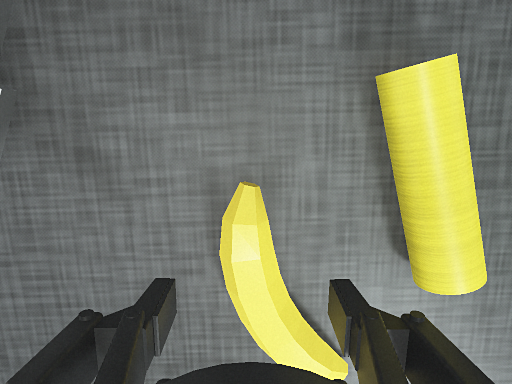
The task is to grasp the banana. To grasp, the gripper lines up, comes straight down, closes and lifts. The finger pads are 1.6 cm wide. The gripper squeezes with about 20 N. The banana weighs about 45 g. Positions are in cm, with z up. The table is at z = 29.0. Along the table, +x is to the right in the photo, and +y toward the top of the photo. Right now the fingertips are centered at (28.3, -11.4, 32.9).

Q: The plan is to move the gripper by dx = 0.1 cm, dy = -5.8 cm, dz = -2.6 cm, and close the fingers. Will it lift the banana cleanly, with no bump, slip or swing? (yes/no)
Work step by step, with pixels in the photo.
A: Open fingertips: (194, 369) and (315, 370)
Their height above the table: 1.3 cm
Way in: a finger hits the banana at (319, 368).
Answer: no
